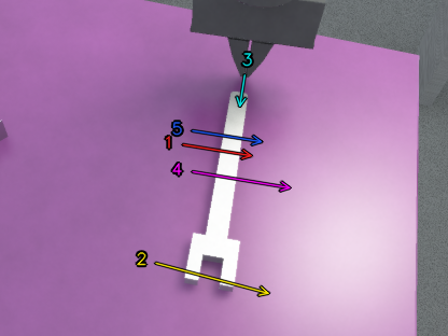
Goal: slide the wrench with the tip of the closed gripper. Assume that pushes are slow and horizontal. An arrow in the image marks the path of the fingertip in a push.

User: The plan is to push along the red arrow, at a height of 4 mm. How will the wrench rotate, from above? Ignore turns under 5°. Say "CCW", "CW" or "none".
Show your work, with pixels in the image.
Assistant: The push goes from [183, 144] to [250, 155].
In the image, it goes mostly right.
The center of mass is at [224, 186].
The push's line passes above the center of mass.
Pushing right, above the center of mass, turns it clockwise.
Answer: CW
